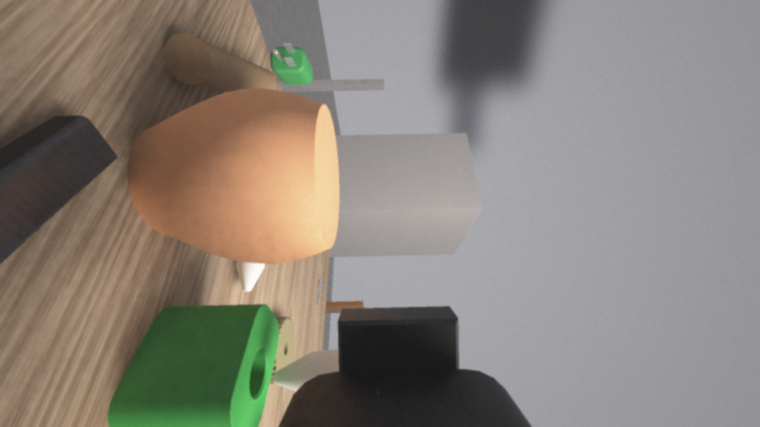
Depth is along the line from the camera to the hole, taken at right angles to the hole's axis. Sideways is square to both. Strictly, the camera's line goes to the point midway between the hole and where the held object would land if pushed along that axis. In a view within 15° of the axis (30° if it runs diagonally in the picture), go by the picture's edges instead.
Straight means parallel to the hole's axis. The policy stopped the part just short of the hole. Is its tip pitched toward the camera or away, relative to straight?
Its tip is pitched toward the camera.
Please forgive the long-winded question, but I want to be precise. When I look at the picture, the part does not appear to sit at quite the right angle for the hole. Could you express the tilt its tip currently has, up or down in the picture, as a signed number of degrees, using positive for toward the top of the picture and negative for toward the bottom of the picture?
-5°
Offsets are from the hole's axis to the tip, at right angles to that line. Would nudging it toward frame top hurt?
No
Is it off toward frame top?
No
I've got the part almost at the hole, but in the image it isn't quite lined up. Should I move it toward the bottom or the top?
top
